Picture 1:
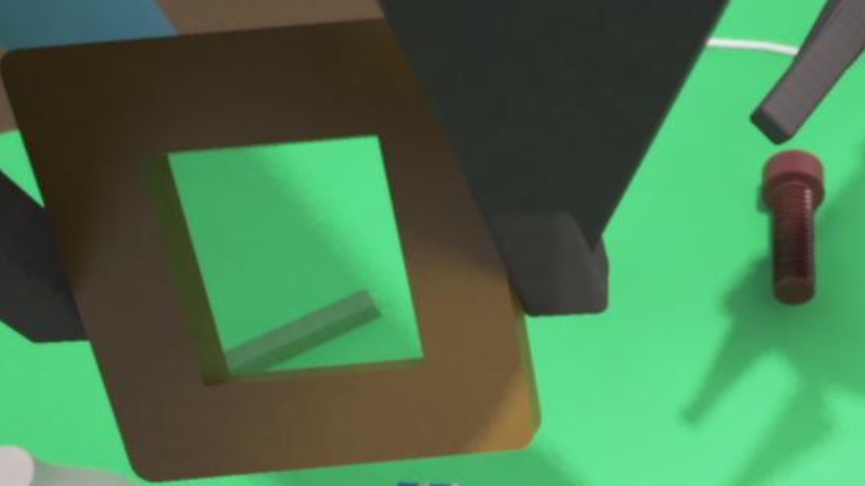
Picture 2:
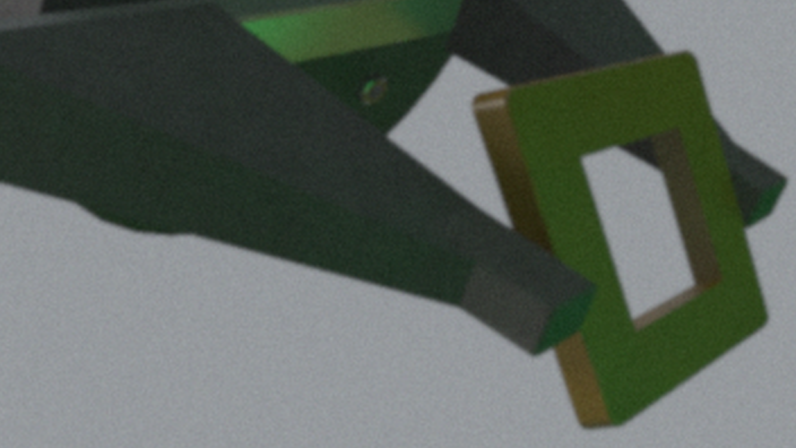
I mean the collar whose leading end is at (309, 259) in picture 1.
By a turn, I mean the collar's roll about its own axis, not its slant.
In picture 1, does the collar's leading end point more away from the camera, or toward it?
Away
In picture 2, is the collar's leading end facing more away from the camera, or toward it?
Toward
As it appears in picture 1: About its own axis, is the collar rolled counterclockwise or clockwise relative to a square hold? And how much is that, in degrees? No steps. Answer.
2 deg counterclockwise
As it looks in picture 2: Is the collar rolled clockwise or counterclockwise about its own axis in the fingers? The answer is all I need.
Clockwise
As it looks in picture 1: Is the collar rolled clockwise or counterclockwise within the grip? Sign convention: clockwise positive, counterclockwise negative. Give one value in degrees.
-2
